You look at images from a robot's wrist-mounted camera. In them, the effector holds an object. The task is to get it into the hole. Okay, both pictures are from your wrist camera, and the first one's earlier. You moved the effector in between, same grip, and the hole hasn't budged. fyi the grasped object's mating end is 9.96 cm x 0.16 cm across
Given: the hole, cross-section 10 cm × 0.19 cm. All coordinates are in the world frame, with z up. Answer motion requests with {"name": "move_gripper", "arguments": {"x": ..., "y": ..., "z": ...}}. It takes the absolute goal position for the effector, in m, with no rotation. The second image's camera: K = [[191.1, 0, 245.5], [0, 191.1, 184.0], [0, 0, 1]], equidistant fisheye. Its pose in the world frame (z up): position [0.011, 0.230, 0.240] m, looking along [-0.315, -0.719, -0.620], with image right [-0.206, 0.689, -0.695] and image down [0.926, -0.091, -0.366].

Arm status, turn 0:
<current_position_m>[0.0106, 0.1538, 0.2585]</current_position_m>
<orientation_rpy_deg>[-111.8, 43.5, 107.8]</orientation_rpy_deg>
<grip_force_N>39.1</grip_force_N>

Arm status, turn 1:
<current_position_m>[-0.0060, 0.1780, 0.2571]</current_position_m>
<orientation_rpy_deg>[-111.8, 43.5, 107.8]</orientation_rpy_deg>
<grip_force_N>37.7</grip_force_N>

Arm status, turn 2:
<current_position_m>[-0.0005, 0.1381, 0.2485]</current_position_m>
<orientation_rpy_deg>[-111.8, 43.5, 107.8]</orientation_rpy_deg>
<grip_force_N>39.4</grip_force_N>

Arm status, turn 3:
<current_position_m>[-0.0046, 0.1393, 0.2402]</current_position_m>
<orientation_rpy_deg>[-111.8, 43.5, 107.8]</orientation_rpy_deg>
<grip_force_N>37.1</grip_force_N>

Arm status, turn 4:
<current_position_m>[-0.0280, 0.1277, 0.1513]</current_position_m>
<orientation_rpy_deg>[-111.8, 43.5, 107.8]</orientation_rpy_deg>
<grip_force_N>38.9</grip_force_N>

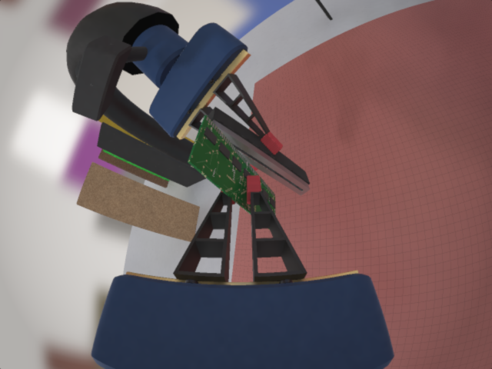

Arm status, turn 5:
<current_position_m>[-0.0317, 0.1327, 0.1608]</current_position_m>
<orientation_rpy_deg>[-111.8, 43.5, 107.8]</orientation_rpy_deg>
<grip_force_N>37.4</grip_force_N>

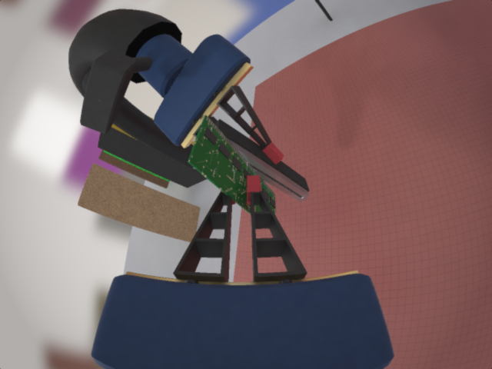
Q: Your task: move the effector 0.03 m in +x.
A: {"name": "move_gripper", "arguments": {"x": -0.0017, "y": 0.1327, "z": 0.1608}}

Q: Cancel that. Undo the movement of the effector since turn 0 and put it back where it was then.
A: {"name": "move_gripper", "arguments": {"x": 0.0106, "y": 0.1538, "z": 0.2585}}

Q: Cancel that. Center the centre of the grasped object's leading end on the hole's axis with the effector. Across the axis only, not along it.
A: {"name": "move_gripper", "arguments": {"x": -0.0291, "y": 0.1338, "z": 0.1354}}
